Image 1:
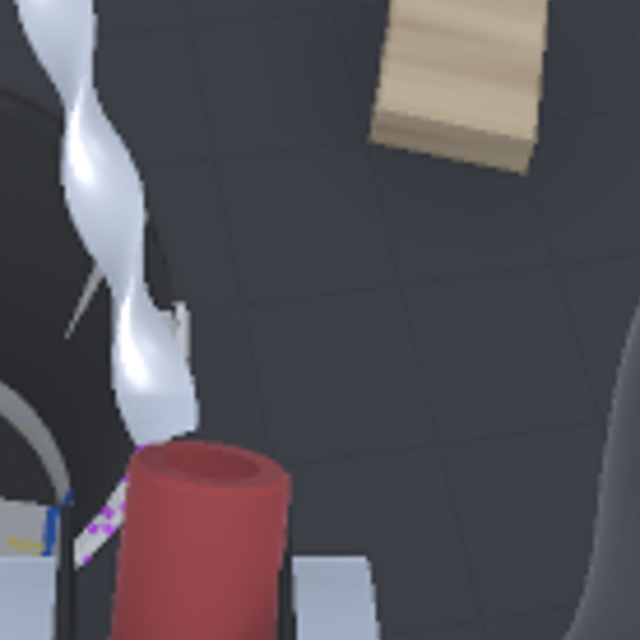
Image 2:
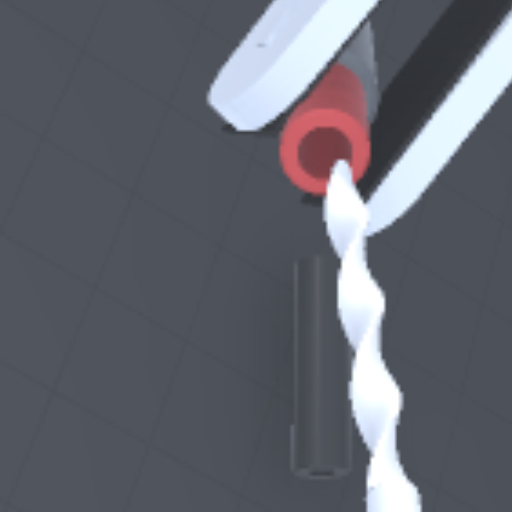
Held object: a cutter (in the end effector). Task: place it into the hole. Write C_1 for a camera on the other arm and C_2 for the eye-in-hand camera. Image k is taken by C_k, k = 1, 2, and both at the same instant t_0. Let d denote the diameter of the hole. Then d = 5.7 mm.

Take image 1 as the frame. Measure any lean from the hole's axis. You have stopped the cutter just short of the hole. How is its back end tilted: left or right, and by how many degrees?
Left, 22°
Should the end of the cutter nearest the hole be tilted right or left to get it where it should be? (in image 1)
left
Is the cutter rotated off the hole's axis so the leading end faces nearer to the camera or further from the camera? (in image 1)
Nearer
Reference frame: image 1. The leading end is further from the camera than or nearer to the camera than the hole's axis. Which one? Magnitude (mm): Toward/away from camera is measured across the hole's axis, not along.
0.1 mm further
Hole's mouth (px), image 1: [210, 463]
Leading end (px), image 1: [167, 437]
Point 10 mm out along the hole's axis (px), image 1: [230, 279]
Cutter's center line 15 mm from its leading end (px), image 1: [97, 169]
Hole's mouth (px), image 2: [325, 153]
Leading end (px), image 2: [341, 175]
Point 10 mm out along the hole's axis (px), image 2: [325, 186]
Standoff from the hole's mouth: 1.1 mm
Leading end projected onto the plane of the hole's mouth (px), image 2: [341, 172]
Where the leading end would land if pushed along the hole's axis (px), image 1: [164, 456]
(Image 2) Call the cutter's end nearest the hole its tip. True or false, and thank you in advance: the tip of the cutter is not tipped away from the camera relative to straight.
True
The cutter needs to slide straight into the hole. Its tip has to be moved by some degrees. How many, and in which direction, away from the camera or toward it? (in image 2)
25 degrees, away from the camera.
